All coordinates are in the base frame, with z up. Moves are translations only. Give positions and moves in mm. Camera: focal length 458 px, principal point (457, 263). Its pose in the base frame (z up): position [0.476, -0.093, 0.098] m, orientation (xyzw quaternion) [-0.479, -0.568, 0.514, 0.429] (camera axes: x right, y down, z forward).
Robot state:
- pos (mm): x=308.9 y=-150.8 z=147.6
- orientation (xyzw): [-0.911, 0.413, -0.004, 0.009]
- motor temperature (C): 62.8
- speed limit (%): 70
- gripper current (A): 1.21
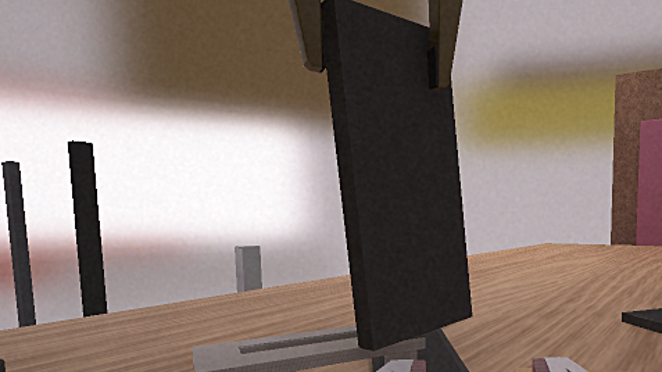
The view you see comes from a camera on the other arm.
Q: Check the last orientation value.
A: [-0.911, 0.413, -0.004, 0.009]
